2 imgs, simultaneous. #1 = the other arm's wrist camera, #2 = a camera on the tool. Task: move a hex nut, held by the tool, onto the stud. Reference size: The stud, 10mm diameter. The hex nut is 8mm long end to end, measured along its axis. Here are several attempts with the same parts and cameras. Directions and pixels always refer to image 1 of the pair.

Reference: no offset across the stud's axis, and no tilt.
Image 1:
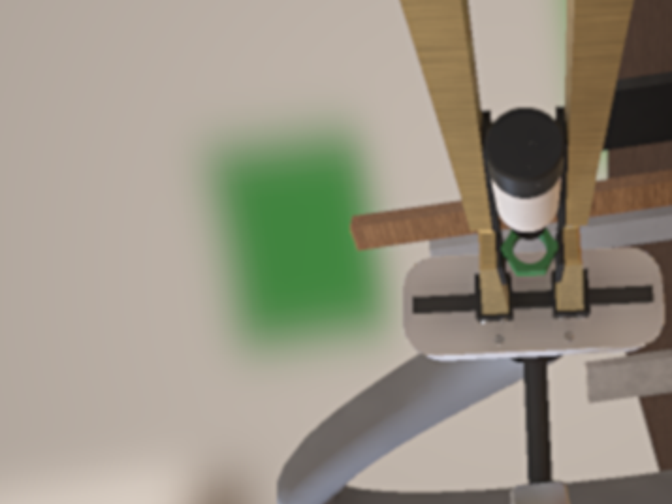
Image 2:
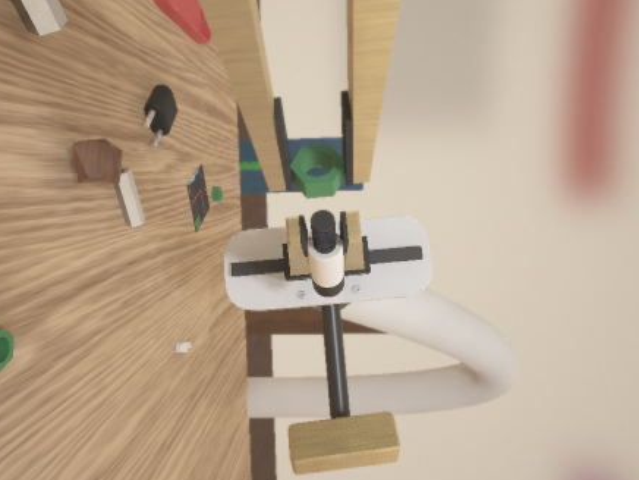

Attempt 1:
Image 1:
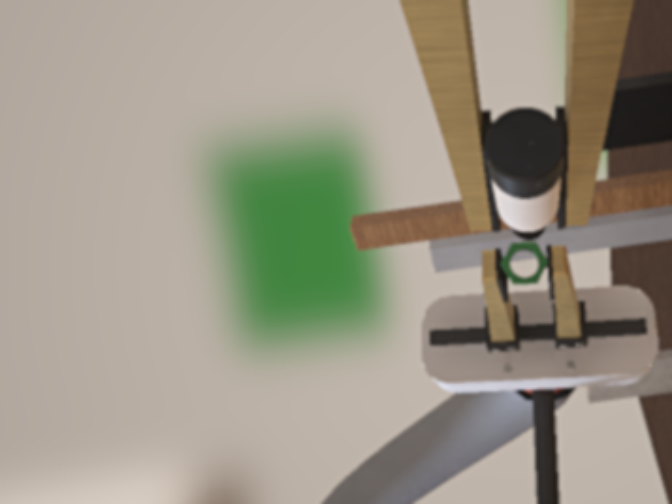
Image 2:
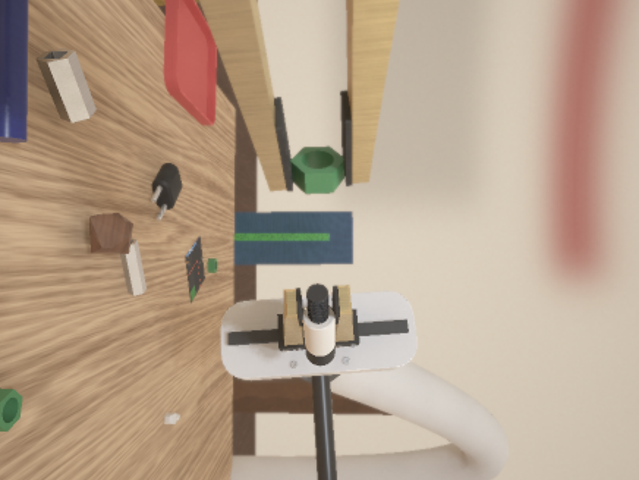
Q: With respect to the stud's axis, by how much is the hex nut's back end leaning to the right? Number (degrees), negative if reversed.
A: -2

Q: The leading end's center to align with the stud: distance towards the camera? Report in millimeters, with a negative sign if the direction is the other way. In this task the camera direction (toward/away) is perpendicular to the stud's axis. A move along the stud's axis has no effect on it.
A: 3.4

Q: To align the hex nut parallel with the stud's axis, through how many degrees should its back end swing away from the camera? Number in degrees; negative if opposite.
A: -8
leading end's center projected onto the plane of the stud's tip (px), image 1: [520, 213]
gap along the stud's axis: 65.0 mm
